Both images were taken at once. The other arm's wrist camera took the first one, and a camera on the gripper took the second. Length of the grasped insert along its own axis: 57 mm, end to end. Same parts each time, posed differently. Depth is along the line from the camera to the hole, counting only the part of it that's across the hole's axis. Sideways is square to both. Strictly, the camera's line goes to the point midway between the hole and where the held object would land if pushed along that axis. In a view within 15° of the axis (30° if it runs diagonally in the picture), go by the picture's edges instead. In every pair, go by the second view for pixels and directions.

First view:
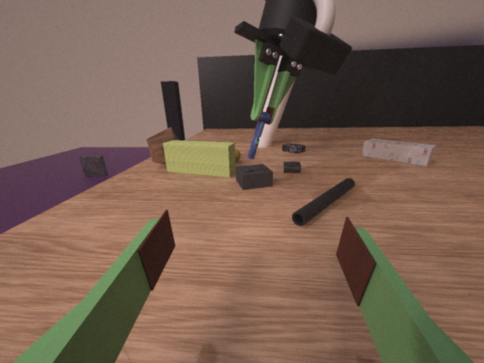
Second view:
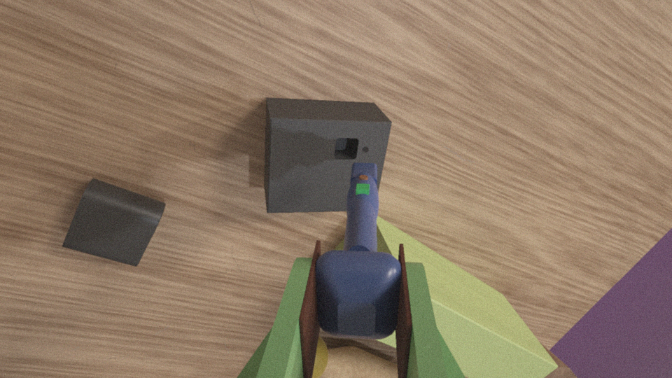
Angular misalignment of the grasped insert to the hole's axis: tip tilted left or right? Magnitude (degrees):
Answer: Right, 14 degrees

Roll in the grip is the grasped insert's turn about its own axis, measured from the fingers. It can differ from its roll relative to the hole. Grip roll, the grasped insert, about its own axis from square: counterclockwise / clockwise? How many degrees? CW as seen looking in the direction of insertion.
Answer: 0 degrees

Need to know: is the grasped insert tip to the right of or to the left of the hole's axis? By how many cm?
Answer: Right, 0.1 cm

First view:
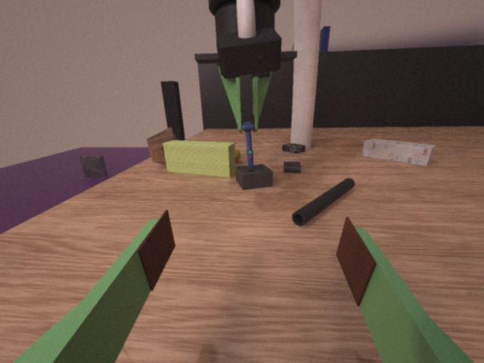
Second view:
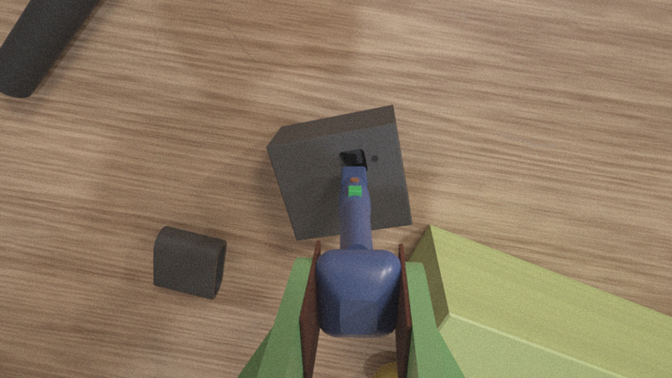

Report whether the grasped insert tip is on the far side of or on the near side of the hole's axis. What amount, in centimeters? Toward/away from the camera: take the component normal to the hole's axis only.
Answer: Far side, 0.2 cm

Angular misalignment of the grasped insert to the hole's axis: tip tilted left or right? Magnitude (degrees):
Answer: Left, 4 degrees

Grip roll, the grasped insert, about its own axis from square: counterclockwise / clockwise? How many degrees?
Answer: 0 degrees

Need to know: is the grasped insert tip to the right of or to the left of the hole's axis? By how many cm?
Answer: Right, 0.1 cm

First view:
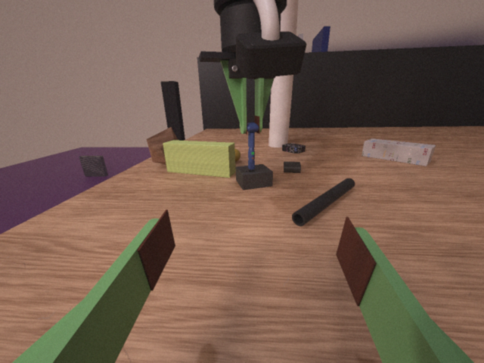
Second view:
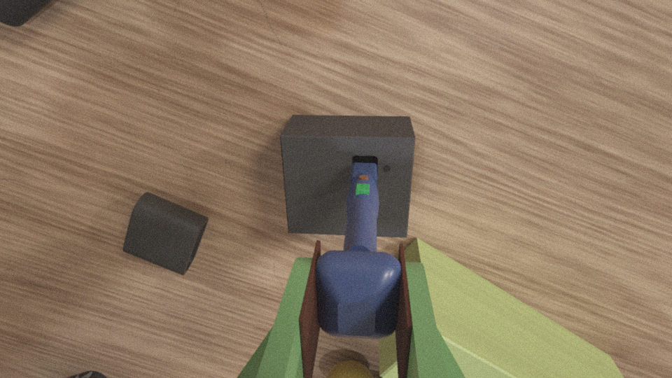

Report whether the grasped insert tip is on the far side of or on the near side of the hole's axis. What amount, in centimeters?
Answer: 0.0 cm

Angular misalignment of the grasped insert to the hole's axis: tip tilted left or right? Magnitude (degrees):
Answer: 0 degrees

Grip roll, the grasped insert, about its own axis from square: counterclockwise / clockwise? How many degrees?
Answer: 0 degrees

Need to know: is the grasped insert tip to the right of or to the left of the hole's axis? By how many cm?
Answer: 0.0 cm
